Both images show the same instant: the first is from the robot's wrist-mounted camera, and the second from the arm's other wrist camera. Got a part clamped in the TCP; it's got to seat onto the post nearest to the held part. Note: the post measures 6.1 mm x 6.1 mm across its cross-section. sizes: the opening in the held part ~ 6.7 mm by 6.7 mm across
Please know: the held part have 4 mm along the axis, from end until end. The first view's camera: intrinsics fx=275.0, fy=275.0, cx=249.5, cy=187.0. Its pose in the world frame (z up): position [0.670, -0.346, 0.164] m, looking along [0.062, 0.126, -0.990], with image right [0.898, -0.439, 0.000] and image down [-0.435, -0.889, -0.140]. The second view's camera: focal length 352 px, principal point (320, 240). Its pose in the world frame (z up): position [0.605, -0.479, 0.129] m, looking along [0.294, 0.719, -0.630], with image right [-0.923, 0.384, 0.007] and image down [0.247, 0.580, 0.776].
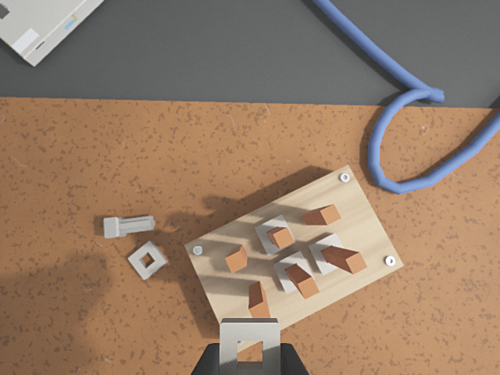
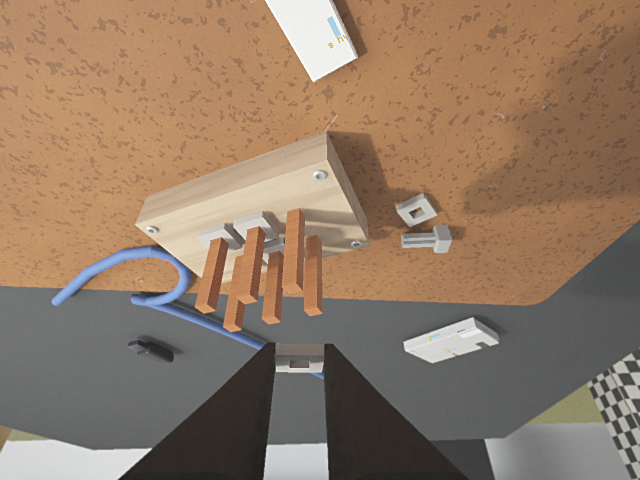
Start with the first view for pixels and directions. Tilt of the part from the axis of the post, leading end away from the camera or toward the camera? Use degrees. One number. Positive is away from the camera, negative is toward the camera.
0
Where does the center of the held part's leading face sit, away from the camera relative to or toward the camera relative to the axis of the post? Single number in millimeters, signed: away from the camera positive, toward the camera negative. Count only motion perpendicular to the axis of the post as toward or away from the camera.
+1
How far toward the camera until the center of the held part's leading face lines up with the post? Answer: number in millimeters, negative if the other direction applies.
+1
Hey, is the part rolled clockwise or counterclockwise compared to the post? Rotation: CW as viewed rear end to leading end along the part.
Clockwise
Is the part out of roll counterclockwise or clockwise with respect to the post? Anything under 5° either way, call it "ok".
Clockwise
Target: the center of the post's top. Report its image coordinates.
(259, 313)
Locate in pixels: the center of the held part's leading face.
(249, 348)
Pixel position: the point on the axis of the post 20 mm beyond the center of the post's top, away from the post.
(262, 334)
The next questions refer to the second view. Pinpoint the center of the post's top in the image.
(292, 289)
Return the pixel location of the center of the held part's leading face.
(299, 352)
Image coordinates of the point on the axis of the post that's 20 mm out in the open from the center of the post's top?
(289, 338)
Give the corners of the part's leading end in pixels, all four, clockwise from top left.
(275, 342), (324, 343), (321, 360), (277, 360)
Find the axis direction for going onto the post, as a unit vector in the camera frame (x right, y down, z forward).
[-0.01, -0.78, 0.63]
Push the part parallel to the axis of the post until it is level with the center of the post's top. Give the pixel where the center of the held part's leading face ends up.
(301, 287)
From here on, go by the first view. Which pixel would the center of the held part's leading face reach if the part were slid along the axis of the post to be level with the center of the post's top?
(249, 317)
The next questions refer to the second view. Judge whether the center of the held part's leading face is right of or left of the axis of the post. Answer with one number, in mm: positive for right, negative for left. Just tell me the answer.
+4
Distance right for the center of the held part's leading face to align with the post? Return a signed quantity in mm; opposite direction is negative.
-4
